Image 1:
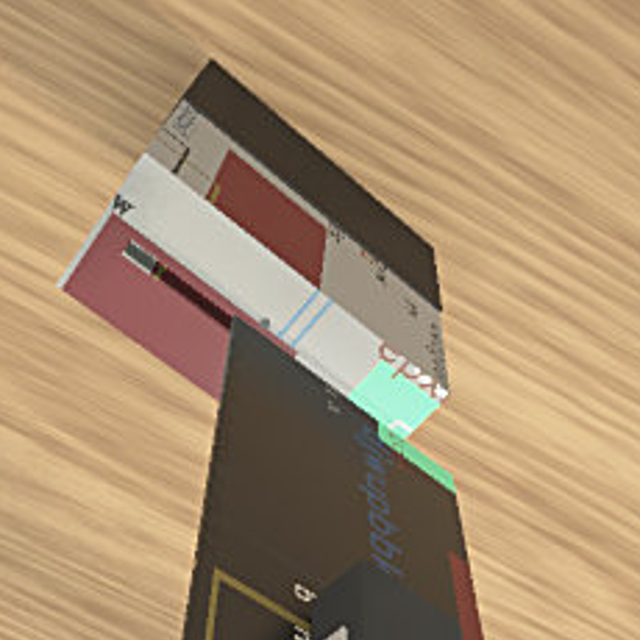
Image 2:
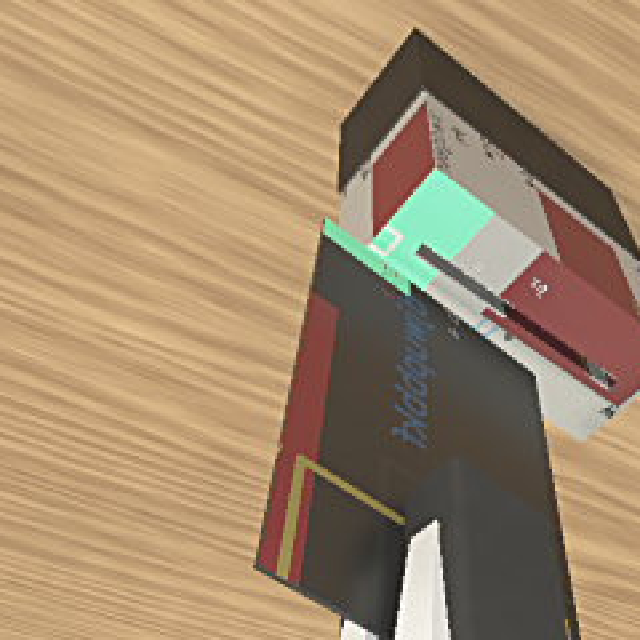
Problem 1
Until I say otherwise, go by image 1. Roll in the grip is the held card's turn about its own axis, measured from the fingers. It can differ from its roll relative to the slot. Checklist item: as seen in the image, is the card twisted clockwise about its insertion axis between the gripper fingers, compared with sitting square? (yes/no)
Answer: No
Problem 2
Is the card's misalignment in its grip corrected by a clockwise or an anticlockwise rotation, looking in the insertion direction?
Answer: Clockwise
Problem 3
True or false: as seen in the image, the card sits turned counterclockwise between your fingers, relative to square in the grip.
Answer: True
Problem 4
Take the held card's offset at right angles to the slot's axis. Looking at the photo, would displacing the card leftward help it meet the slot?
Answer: Yes
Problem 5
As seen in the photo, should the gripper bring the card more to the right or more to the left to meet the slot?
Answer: It should bring it more to the left.
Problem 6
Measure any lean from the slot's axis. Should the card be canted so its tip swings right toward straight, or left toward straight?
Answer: Right
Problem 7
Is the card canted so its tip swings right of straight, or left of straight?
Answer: Left
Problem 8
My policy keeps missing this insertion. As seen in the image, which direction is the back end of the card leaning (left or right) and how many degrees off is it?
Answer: Right, 3 degrees
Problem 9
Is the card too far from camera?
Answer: Yes
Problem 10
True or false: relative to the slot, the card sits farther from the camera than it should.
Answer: True
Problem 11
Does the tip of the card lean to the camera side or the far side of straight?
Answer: It leans to the camera side, by 2°.
